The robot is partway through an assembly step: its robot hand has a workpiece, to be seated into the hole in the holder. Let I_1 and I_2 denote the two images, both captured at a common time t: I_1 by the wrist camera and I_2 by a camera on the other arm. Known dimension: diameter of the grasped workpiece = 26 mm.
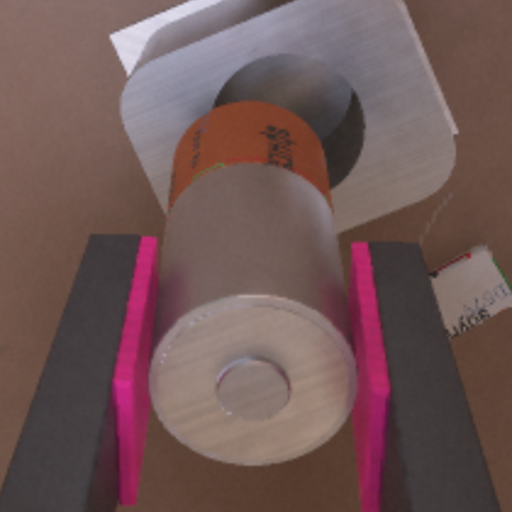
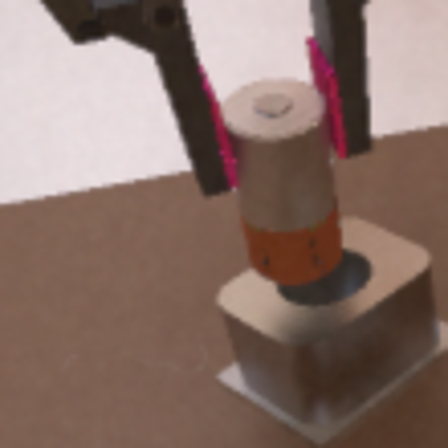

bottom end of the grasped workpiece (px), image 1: (249, 168)
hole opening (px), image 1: (287, 129)
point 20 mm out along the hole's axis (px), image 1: (289, 169)
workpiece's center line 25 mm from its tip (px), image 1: (250, 259)
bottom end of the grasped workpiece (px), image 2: (296, 252)
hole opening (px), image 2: (324, 276)
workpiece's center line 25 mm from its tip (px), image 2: (285, 184)
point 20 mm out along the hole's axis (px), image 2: (311, 219)
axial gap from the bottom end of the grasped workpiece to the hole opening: 12.7 mm
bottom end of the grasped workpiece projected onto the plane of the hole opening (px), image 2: (305, 288)
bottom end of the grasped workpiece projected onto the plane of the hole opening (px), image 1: (250, 143)
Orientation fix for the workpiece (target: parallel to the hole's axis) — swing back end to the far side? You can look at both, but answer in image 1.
no
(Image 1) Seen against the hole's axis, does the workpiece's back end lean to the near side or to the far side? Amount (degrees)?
10.1° to the far side
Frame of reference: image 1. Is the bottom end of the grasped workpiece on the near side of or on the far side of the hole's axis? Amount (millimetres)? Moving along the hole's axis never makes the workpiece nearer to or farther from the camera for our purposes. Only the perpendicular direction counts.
2.6 mm to the far side
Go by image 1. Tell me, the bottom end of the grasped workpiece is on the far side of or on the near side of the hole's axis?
far side
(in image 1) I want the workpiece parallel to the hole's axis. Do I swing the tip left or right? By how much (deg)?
1.2° right
